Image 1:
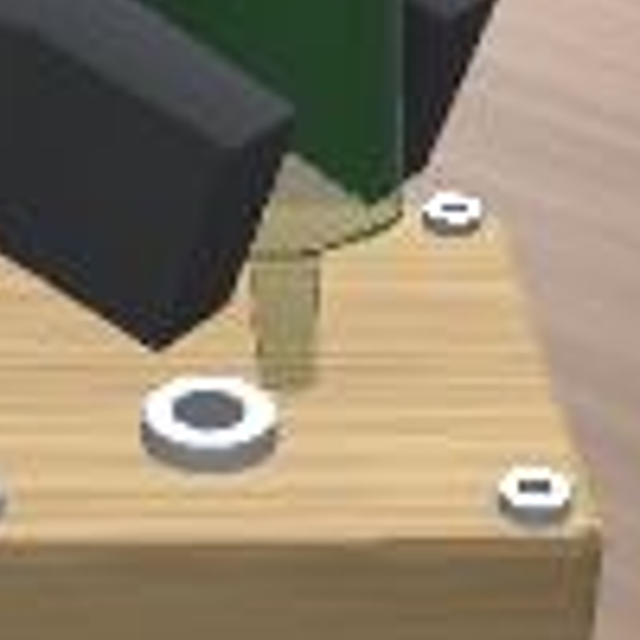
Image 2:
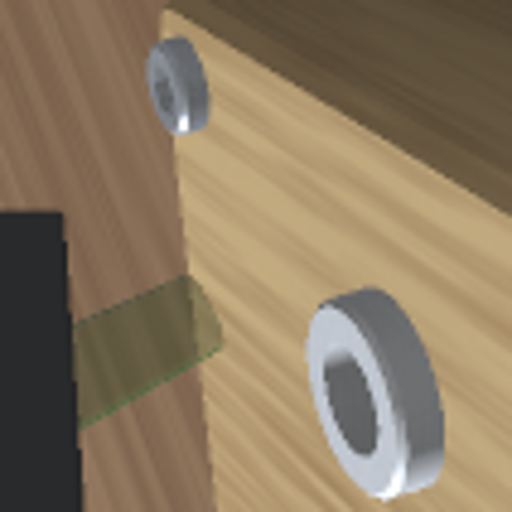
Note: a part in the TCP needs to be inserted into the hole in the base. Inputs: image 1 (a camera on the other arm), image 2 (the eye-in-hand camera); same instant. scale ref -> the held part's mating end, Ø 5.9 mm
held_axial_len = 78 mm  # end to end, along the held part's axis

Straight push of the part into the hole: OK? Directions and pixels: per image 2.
No. Swing the part's back end 10° up in the image, pivoting on its tip. Move the part 7 mm down in the image and 3 mm closer to the camera. Then guide it straight in.
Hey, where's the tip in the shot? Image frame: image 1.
(288, 381)
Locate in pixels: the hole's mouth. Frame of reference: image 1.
(209, 410)
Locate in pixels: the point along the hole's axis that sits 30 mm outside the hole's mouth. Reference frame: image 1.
(216, 90)
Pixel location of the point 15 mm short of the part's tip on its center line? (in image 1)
(281, 208)
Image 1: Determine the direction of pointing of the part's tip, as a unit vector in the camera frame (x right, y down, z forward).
[0.05, 0.95, 0.29]
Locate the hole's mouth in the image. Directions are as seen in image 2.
(350, 401)
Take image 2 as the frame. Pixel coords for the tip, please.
(202, 312)
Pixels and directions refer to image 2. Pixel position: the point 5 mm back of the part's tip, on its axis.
(125, 351)
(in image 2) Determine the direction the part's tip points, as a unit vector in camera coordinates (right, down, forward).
[0.89, -0.45, 0.09]
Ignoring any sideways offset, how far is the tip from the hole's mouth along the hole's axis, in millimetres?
6 mm
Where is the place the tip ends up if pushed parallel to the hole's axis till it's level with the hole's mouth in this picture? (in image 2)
(295, 285)
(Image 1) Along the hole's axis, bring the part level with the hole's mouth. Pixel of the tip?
(285, 440)
